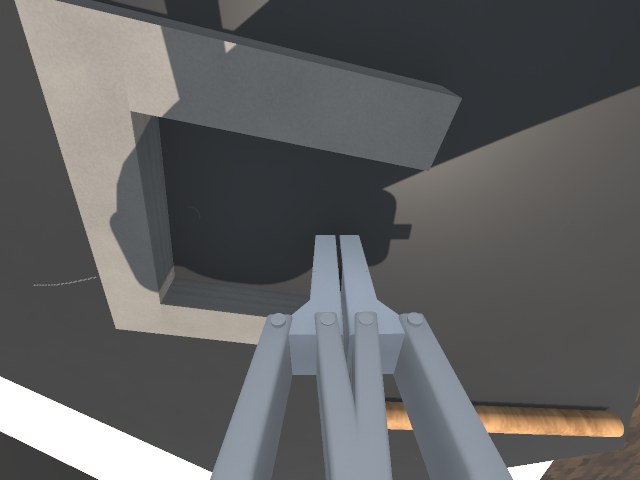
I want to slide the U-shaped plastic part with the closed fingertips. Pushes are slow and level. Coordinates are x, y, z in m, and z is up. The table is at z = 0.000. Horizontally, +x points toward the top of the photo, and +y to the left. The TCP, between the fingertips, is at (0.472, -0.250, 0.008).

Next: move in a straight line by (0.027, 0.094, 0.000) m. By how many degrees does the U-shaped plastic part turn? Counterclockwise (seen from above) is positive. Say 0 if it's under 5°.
0

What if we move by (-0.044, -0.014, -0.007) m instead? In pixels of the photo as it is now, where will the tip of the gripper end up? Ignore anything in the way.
(357, 307)

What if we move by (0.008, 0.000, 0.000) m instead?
(336, 242)

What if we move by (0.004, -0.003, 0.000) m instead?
(343, 247)

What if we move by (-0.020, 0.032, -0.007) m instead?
(272, 277)
